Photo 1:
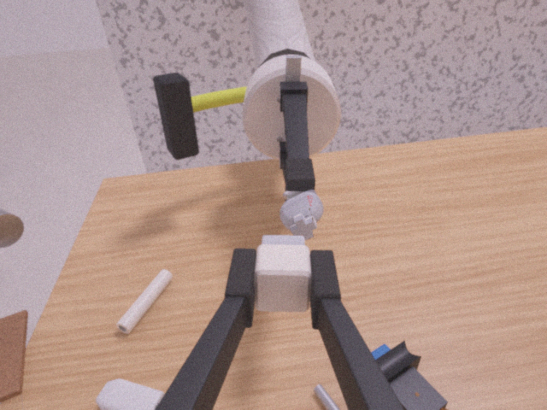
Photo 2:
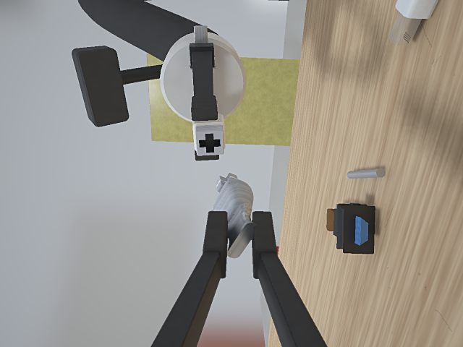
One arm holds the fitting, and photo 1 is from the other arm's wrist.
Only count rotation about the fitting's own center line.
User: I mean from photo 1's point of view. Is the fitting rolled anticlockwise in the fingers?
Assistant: Yes
